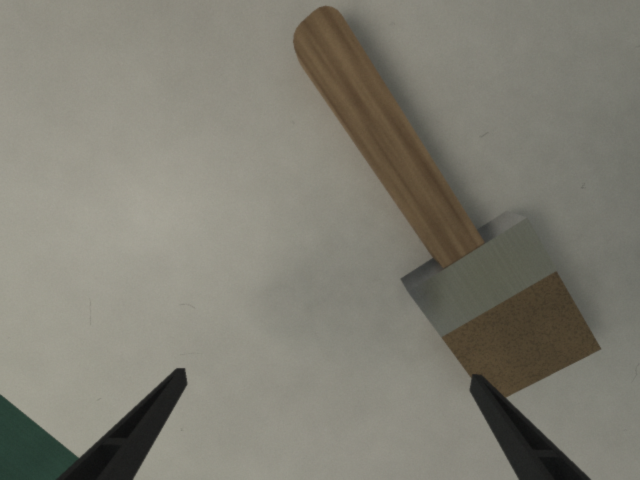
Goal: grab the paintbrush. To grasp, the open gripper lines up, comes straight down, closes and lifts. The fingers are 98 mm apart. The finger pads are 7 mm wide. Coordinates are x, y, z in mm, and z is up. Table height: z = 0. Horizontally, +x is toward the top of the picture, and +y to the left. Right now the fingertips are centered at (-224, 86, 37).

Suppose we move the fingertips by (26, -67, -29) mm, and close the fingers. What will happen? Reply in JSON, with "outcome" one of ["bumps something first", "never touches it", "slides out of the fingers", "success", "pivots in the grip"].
{"outcome": "success"}

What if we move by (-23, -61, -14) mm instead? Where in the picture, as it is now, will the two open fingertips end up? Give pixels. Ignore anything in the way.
(355, 399) and (599, 405)
